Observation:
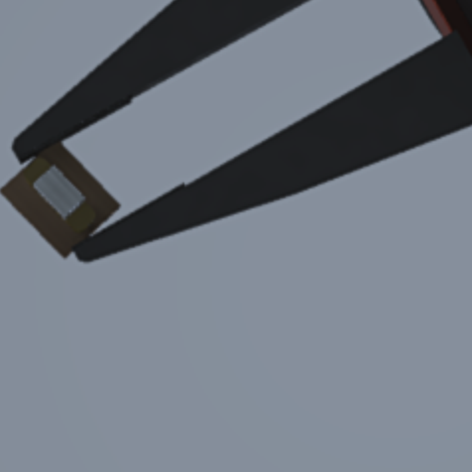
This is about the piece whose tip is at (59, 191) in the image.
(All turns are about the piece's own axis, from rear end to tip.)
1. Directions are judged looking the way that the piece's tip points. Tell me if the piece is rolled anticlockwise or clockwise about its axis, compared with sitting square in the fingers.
clockwise
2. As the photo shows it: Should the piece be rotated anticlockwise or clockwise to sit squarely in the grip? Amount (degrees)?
clockwise, 13 degrees
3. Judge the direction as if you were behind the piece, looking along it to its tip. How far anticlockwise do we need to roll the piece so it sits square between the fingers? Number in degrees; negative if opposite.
13
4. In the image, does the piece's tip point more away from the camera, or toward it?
toward
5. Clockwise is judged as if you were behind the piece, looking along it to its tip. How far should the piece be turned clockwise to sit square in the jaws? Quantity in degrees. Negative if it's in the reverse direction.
-13
